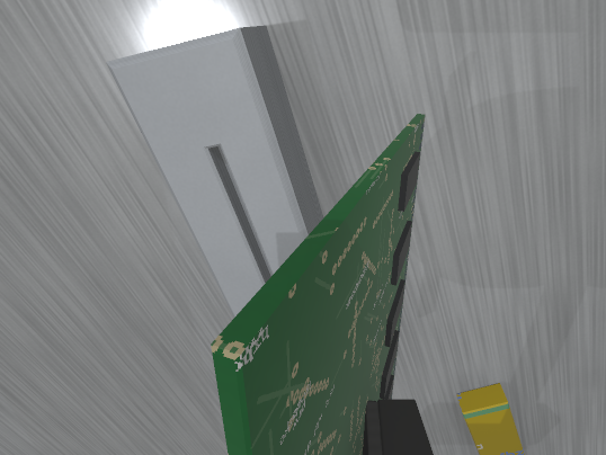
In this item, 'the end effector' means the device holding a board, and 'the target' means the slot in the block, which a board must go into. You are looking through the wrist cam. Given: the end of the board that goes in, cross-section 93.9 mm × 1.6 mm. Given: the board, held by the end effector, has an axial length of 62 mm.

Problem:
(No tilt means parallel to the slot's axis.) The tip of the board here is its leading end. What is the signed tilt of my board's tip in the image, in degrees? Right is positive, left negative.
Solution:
20°
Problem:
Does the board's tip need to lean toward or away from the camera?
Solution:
It needs to lean toward the camera.
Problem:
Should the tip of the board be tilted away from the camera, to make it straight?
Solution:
No
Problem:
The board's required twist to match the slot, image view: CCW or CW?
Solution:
CCW
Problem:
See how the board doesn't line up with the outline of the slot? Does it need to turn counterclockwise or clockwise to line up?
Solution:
counterclockwise
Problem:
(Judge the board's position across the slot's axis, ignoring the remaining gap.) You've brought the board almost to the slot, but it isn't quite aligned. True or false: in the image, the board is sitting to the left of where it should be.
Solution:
False
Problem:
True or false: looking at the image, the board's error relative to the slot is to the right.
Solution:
True
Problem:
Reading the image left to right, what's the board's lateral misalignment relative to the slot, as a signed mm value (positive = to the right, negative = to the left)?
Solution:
+34 mm
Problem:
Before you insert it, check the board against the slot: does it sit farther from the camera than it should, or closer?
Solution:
Closer
